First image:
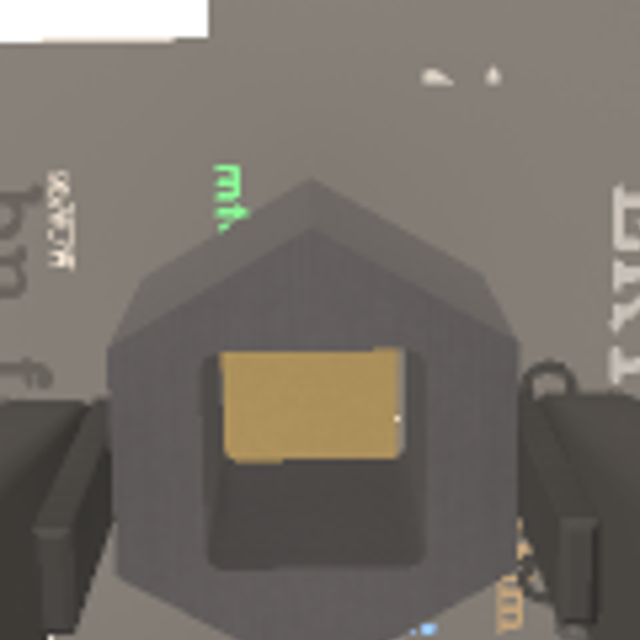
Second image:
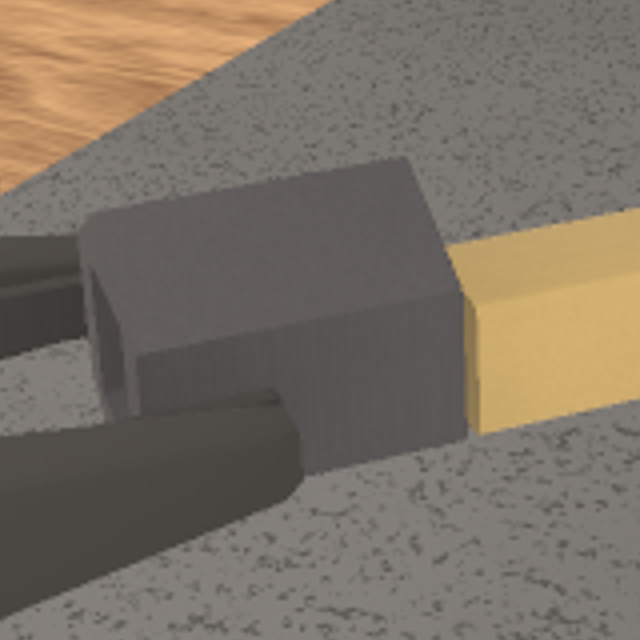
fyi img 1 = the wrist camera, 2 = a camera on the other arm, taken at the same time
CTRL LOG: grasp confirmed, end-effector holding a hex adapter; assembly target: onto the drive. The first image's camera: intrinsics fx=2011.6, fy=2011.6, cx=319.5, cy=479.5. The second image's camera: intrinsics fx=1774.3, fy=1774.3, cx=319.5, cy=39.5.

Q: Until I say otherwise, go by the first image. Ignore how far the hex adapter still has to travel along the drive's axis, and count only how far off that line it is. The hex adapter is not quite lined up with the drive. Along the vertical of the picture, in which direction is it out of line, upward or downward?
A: Upward
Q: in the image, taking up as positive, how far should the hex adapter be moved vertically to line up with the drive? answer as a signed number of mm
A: -4.7 mm
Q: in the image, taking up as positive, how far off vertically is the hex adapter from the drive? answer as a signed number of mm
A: +4.7 mm
